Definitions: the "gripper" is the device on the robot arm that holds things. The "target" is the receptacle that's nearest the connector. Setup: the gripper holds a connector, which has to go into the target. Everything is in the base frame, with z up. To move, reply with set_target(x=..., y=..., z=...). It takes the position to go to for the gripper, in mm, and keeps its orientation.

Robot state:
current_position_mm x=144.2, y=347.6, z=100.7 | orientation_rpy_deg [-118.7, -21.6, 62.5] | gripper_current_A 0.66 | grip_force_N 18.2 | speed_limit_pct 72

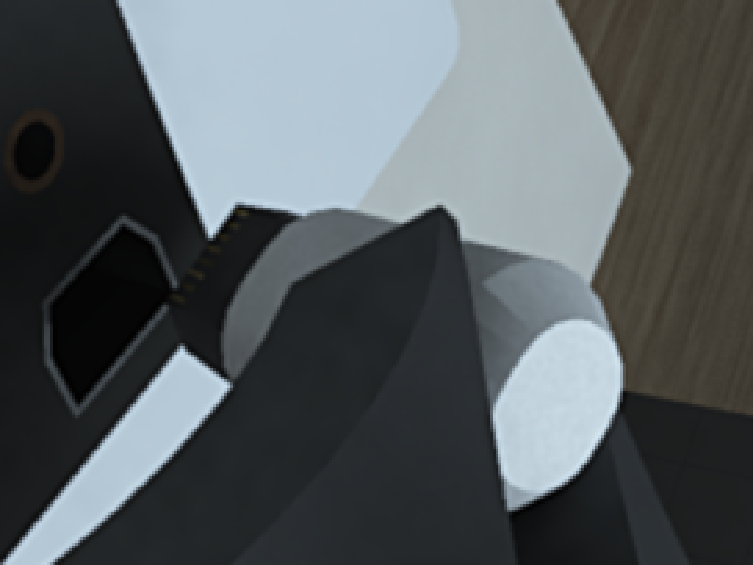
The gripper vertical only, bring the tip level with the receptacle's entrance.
set_target(x=144.2, y=347.6, z=86.4)

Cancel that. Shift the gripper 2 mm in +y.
set_target(x=144.2, y=349.6, z=100.7)
